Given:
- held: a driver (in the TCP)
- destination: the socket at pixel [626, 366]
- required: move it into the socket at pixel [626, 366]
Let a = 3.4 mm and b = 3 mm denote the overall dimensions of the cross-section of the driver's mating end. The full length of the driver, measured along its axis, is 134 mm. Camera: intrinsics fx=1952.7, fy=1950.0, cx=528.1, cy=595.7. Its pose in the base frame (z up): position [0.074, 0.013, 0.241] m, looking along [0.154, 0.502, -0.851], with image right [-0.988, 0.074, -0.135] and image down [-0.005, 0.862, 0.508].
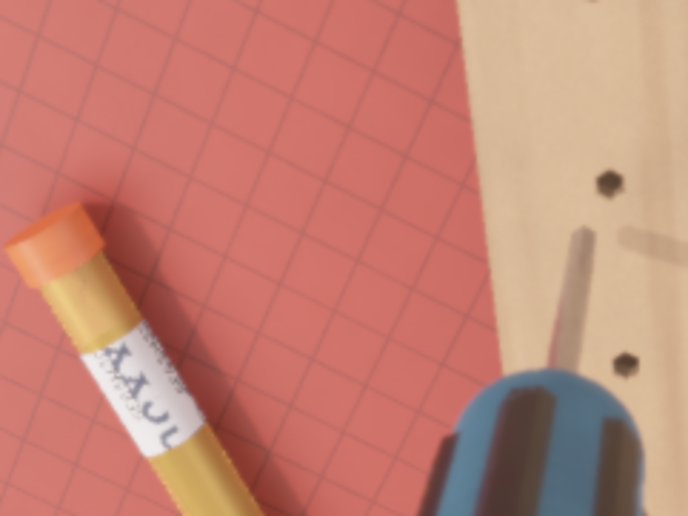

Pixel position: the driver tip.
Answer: [584, 238]
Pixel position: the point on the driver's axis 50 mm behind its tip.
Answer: [560, 379]
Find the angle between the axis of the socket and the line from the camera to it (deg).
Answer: 24.5 degrees
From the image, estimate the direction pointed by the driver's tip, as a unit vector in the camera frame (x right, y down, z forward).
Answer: [0.07, -0.45, 0.89]
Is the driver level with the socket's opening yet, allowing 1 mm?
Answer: No
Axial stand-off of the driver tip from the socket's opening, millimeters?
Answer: 6 mm
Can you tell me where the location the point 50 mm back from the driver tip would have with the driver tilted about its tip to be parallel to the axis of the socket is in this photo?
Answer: [529, 412]
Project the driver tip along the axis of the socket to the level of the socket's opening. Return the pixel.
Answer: [589, 222]
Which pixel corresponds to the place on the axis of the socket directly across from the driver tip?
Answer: [622, 384]
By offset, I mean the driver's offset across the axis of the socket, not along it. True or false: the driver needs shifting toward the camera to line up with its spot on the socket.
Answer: False
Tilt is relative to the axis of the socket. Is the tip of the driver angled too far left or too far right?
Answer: Too far left
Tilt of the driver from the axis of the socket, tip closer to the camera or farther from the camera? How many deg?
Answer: Farther, 5.0 degrees
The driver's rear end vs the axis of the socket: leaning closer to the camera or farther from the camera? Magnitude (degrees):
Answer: Closer, 5.0 degrees
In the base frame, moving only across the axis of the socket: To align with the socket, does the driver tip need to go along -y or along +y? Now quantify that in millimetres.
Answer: +y, 20 mm
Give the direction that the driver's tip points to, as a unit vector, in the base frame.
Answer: [0.07, 0.07, -1.00]
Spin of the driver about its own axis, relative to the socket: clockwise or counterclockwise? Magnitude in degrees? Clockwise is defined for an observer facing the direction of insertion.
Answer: Hard to tell from this view: somewhere between 20.0 degrees clockwise and 8.0 degrees counterclockwise. I'd look again from closer, or from another side.
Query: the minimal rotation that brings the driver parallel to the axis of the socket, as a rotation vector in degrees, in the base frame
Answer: [-4, 4, 0]
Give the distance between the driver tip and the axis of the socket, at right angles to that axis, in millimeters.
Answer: 20 mm
